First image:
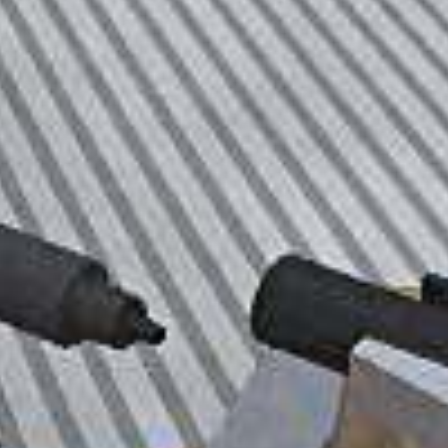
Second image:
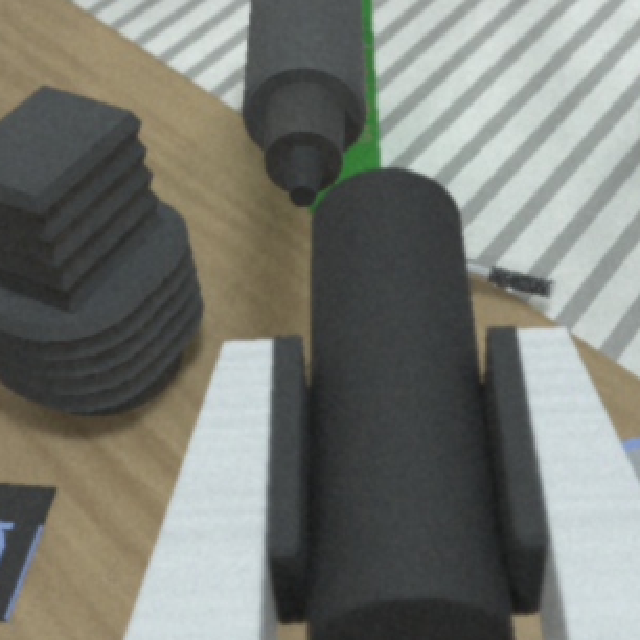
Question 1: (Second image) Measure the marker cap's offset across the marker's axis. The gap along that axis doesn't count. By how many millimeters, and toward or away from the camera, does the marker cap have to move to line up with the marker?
8 mm away from the camera.
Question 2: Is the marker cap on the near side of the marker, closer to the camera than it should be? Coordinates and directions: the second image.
Yes
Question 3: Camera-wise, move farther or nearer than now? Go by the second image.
Farther
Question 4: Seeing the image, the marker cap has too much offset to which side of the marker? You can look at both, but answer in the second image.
The right
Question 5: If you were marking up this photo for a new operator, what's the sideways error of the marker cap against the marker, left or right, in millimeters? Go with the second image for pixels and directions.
Right, 8 mm
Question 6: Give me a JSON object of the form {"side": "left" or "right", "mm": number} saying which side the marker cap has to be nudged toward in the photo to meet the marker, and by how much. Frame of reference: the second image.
{"side": "left", "mm": 8}
